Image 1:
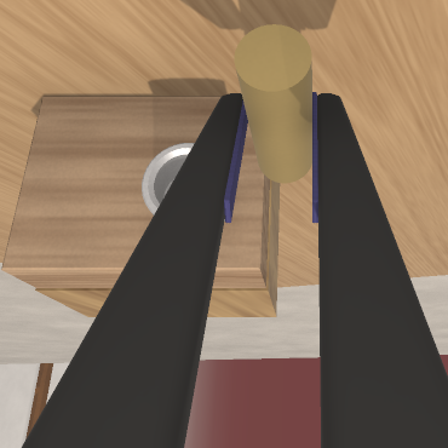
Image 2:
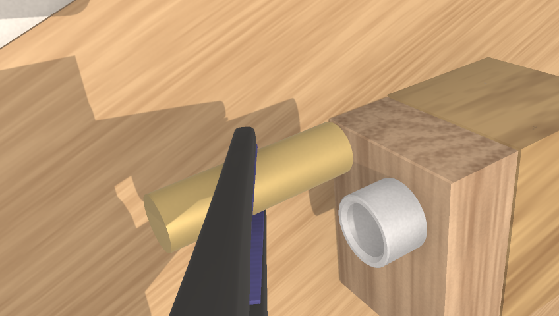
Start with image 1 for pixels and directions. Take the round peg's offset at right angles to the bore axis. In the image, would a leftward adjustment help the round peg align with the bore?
Yes
